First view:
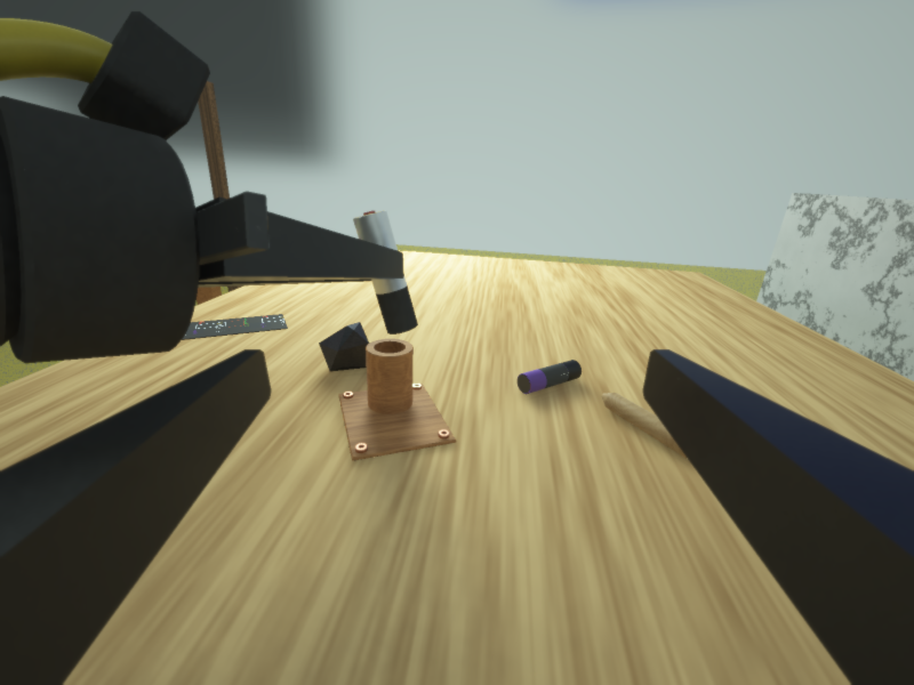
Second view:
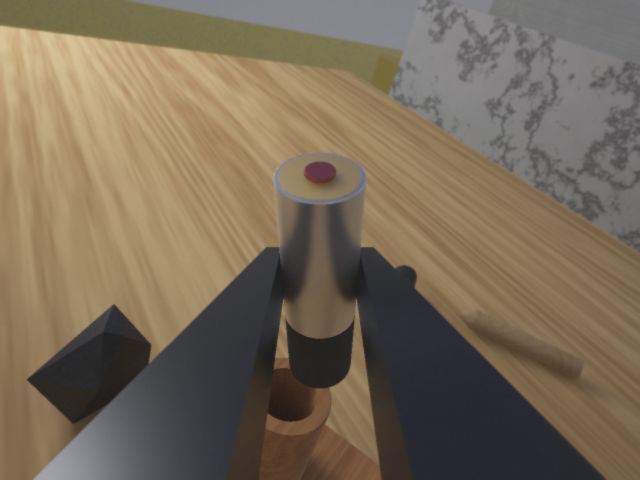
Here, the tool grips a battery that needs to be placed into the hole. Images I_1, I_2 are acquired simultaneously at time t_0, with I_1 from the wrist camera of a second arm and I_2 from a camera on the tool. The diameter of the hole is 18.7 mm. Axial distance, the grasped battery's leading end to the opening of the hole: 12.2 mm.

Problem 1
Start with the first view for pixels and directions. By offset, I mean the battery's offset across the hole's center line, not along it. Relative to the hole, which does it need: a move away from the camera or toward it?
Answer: away

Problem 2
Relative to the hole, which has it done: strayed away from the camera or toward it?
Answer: toward

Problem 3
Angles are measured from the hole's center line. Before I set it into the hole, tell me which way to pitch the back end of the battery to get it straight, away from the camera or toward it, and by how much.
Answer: Toward the camera by 5°

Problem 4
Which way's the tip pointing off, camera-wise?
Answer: Toward the camera.

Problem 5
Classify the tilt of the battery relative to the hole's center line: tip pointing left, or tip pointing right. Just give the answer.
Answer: right

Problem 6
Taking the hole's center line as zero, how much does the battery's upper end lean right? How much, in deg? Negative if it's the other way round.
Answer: -15

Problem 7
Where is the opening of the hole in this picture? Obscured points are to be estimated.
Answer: [389, 346]

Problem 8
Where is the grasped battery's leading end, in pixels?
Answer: [402, 328]

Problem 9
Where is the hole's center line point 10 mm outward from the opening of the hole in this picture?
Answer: [389, 331]

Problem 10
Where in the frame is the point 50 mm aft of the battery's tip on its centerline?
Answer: [377, 242]

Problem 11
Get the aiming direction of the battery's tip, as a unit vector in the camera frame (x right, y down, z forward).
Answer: [0.23, 0.92, 0.32]

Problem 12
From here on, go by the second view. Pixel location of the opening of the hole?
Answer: [287, 393]

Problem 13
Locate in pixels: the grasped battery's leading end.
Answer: [320, 361]

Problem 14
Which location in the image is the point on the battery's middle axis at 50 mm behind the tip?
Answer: [320, 232]

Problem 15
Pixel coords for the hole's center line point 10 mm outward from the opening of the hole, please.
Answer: [294, 372]

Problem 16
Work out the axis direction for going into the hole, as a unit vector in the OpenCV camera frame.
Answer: [-0.25, 0.80, 0.54]

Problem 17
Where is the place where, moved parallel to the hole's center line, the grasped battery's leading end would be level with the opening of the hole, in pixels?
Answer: [310, 386]

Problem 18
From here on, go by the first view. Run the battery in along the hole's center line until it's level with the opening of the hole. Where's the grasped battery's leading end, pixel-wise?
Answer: [402, 348]
